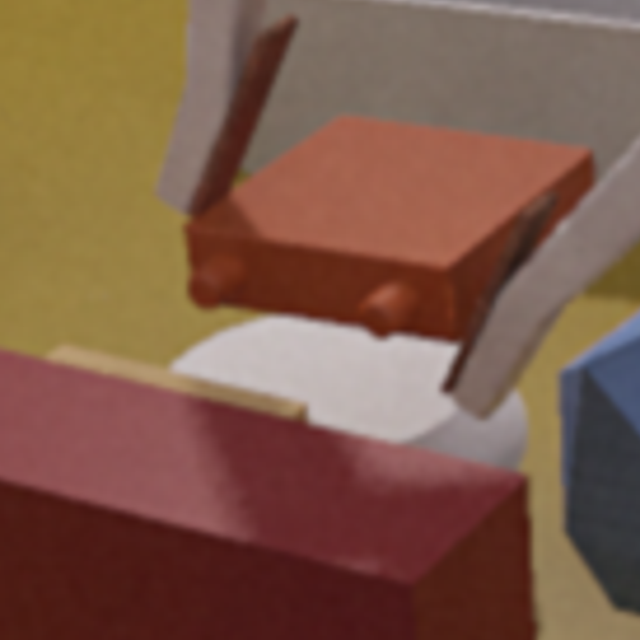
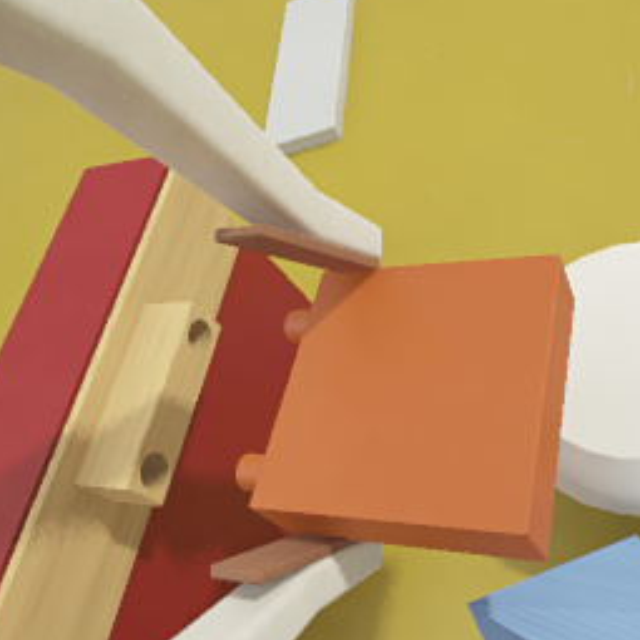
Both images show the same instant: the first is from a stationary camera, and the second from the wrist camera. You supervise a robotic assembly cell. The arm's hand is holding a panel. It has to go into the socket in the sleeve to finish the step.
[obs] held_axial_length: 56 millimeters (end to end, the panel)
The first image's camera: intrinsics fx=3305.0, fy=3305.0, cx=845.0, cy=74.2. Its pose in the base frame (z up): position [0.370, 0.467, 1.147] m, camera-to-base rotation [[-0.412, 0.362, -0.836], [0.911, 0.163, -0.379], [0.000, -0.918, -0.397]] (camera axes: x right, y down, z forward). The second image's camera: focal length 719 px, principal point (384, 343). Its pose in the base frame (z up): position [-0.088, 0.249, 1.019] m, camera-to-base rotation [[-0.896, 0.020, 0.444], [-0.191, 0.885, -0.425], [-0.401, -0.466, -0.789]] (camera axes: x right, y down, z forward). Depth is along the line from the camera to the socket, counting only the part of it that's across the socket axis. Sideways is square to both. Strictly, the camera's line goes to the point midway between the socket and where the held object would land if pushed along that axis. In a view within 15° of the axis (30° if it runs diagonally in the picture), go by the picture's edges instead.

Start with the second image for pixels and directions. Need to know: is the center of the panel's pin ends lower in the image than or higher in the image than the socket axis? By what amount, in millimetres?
1 mm higher
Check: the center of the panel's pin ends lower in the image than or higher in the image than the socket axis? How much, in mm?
1 mm higher
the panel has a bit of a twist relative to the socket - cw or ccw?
cw
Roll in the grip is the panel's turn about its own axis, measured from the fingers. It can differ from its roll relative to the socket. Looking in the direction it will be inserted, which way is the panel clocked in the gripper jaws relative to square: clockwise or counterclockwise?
Clockwise
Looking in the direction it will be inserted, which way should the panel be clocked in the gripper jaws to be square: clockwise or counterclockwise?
Counterclockwise
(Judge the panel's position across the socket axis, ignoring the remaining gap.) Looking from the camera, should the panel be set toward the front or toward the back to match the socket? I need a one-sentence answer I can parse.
It should be set toward the back.
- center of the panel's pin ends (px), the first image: (287, 307)
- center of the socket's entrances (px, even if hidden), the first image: (188, 406)
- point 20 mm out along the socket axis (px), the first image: (264, 347)
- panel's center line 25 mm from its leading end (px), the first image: (373, 241)
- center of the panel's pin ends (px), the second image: (270, 395)
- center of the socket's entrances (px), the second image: (178, 400)
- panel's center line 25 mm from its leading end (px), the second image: (384, 397)
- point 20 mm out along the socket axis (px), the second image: (253, 402)
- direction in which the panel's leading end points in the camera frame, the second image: [-0.90, 0.02, 0.44]
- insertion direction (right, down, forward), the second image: [-0.90, 0.02, 0.44]
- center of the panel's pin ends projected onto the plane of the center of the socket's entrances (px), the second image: (166, 394)
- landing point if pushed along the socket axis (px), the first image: (187, 383)
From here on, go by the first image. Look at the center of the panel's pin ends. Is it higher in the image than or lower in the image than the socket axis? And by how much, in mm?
3 mm higher
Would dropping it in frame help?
Yes
